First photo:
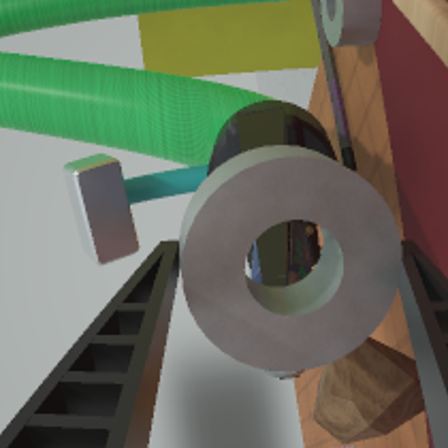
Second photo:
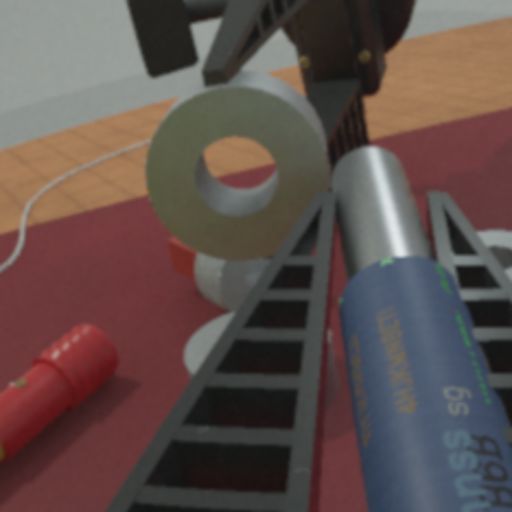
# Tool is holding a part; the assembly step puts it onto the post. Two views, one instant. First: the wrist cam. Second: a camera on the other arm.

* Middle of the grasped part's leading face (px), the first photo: (279, 244)
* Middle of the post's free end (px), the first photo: (283, 352)
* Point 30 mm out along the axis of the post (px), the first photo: (285, 404)
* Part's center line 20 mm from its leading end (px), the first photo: (295, 269)
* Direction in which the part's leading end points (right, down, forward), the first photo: [-0.17, -0.27, 0.95]
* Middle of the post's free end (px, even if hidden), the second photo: (367, 176)
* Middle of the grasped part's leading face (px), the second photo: (236, 177)
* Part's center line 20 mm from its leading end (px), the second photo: (242, 154)
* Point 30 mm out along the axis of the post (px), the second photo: (354, 126)
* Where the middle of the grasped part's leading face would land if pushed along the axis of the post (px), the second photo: (234, 198)
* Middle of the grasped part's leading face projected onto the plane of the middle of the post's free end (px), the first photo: (279, 234)
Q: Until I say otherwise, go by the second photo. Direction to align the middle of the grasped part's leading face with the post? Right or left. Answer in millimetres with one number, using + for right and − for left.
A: 33
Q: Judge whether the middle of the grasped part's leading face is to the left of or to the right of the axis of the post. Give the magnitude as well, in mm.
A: Left, 33 mm
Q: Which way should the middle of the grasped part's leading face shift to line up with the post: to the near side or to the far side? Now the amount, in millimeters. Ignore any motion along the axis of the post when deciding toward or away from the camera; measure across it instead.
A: Near side, 3 mm
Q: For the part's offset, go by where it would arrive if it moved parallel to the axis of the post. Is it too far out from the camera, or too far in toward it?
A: Too far out from the camera, 3 mm.
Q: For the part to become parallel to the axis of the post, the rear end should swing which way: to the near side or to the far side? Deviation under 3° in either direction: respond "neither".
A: Near side
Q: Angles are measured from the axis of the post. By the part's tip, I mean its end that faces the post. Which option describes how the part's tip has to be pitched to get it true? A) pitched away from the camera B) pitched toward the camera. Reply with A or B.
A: A
